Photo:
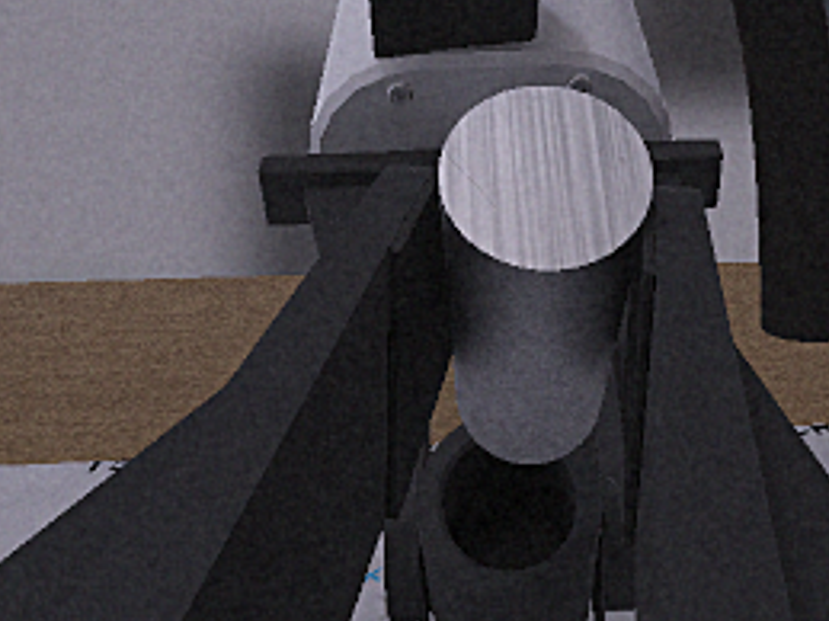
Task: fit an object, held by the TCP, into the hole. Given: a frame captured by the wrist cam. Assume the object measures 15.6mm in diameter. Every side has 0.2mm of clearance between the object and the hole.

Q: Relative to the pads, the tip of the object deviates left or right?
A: left
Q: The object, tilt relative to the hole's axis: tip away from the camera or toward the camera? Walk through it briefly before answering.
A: Tip at [529, 388]
30 mm back along its center line: [539, 258]
If it were straight, that would be at [531, 208]
The difference has a component of 46.6 px toward the camera
At about 9.5 px/mm, that's 46.6 / 9.5 = 4.9 mm
Its rear end leans asin(4.9 / 30) = 9° that way, so its tip points away from the camera
Final answer: away
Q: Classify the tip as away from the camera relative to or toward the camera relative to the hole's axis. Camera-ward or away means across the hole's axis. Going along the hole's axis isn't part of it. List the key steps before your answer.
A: Tip at [529, 388], hole at [509, 497]
Gap along the axis ≈ 19.5 mm
Pushed straight in, it lands at [528, 473]
Its miss has a component of 24.1 px away from the camera
Scale that way ≈ 8.39 px/mm
Offset = 24.1 / 8.39 = 2.9 mm
Final answer: away
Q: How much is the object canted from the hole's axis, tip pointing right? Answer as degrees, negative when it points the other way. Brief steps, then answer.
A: Tip at [529, 388]
30 mm back along its center line: [539, 258]
If it were straight, that would be at [531, 208]
The difference has a component of 7.4 px right
At about 11.8 px/mm, that's 7.4 / 11.8 = 0.6 mm
Its rear end leans asin(0.6 / 30) = 1° that way, so its tip points left
Final answer: -1
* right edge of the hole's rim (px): [577, 496]
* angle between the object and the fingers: 53 deg
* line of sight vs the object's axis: 20 deg
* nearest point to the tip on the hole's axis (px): [508, 413]
